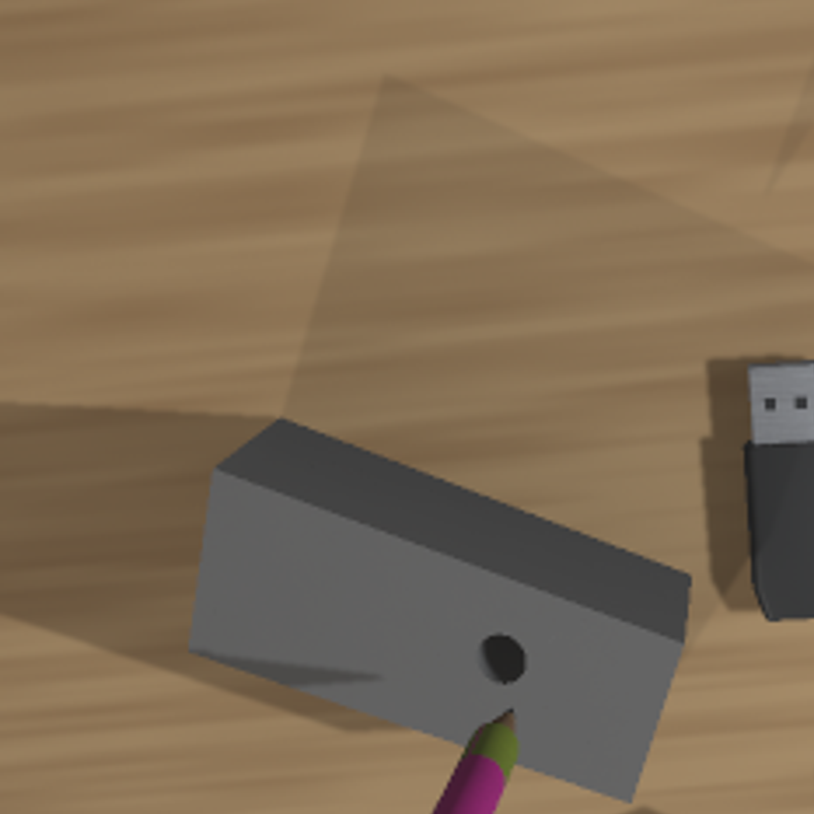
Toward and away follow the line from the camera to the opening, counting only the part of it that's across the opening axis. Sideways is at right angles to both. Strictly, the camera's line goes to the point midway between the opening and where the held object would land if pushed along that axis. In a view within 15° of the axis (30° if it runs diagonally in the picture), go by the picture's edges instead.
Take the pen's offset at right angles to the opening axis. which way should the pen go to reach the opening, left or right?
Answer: left
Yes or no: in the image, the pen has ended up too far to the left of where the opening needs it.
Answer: No
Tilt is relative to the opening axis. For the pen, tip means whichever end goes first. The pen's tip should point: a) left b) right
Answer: a
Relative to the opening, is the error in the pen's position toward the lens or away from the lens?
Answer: Away from the lens
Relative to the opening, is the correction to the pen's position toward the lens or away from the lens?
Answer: Toward the lens
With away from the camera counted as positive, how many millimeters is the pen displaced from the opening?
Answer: 1.2 mm
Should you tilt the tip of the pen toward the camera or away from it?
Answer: toward
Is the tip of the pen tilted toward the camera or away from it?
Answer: away
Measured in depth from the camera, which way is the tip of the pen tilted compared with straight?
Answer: Away from the camera
